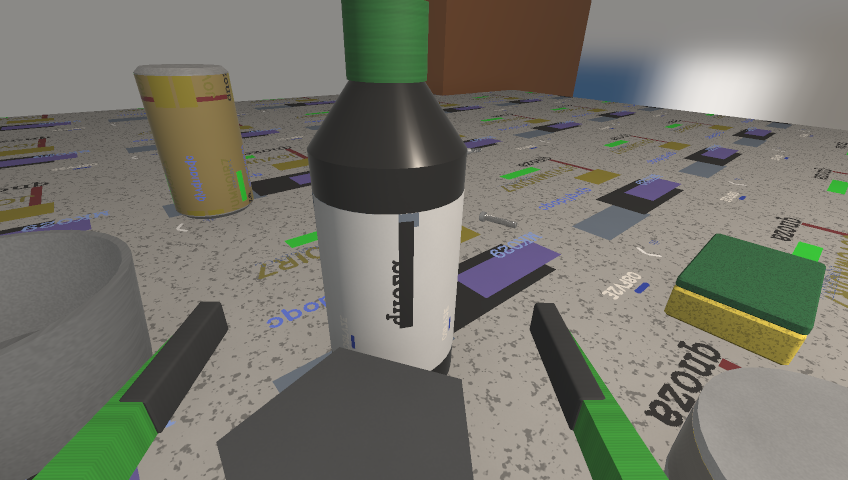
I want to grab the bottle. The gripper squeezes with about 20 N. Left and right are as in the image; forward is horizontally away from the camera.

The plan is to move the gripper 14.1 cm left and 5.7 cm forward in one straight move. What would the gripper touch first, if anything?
The bottle
